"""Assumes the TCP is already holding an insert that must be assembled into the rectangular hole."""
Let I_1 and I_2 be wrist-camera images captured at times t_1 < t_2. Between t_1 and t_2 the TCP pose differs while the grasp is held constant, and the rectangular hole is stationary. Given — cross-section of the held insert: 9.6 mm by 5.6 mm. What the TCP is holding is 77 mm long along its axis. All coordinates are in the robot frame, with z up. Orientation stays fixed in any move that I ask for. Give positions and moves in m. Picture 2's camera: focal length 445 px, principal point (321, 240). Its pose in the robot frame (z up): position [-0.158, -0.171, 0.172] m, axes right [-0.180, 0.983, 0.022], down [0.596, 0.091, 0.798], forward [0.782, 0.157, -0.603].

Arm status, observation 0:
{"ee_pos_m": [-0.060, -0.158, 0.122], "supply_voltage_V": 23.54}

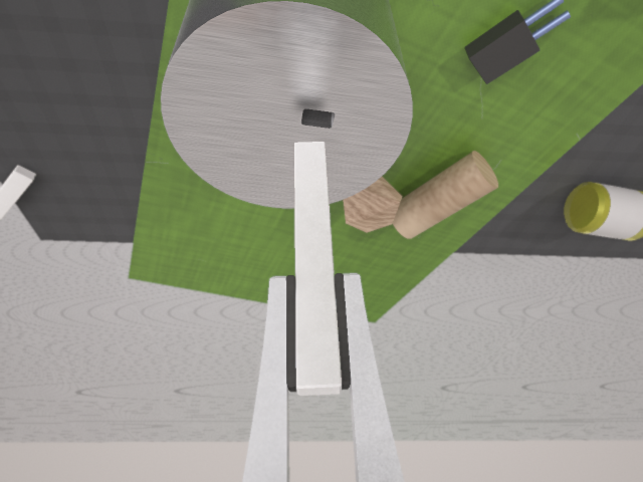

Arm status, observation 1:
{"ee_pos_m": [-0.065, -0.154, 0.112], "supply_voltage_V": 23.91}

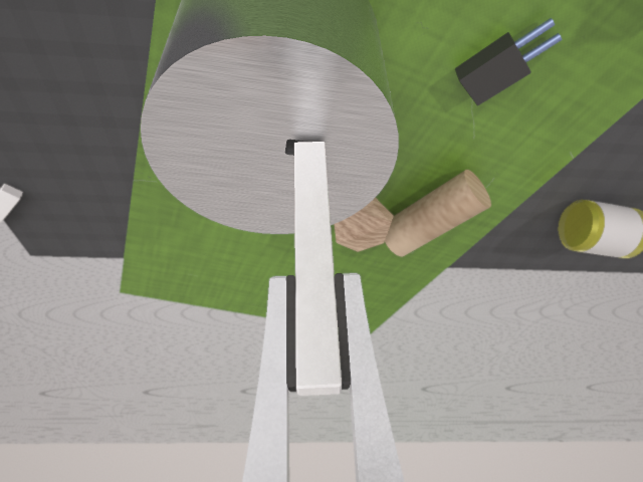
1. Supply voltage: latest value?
23.91 V
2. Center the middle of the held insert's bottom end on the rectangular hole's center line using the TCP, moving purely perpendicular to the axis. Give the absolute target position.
[-0.063, -0.156, 0.112]
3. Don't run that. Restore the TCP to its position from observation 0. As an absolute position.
[-0.060, -0.158, 0.122]
